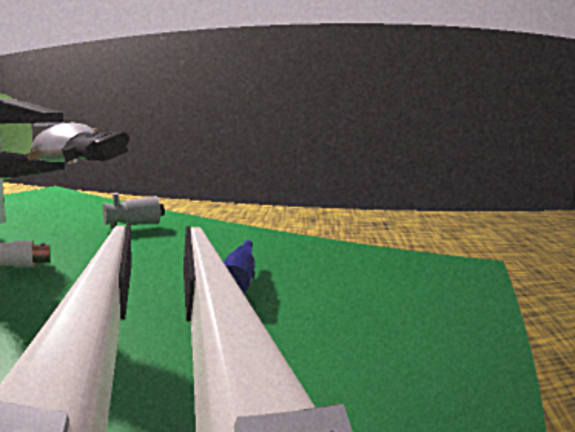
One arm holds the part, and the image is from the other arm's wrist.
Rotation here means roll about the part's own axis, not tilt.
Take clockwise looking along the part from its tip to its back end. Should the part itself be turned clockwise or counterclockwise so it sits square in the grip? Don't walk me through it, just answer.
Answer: Clockwise
